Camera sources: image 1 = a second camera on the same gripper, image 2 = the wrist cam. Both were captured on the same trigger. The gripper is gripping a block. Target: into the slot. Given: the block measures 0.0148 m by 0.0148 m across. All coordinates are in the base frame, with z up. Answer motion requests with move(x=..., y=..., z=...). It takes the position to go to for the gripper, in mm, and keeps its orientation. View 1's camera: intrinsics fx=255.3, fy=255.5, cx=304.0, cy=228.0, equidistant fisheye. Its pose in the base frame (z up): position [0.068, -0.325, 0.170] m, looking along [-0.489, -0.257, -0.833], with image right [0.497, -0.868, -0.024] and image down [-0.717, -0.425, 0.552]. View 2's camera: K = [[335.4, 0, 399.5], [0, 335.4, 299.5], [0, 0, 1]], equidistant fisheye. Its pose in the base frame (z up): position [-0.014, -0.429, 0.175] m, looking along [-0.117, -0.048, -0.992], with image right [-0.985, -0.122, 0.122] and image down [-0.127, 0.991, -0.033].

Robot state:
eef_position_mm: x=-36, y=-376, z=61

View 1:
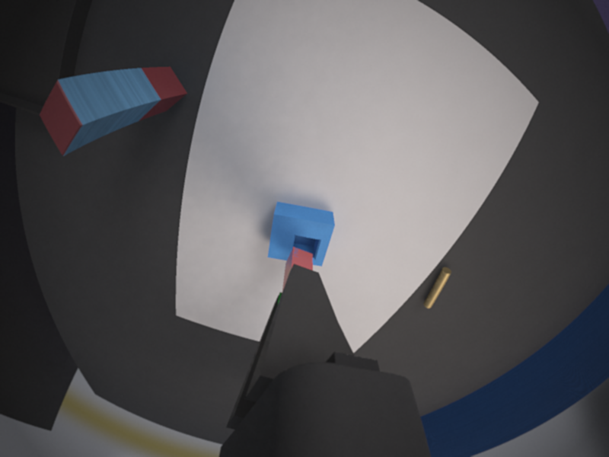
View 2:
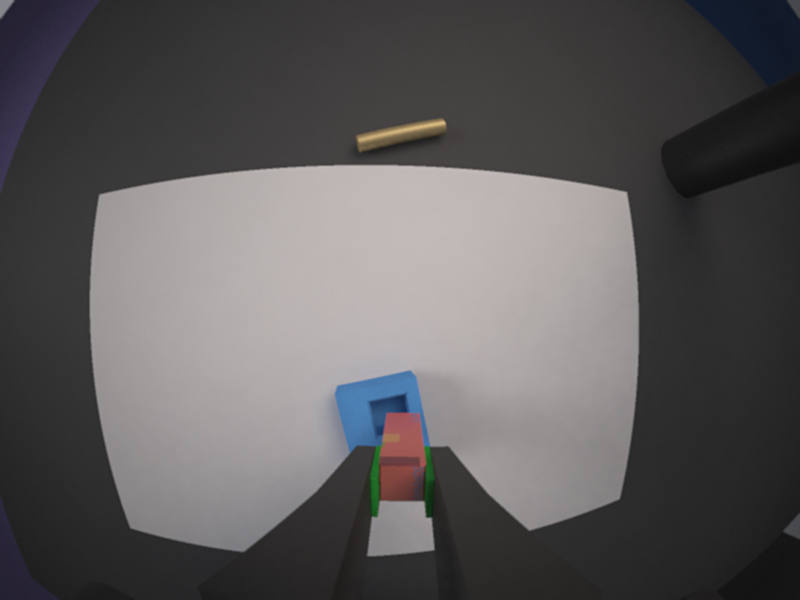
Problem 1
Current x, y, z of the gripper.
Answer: x=-36, y=-376, z=61

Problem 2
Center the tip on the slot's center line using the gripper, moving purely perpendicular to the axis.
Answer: move(x=-32, y=-378, z=61)
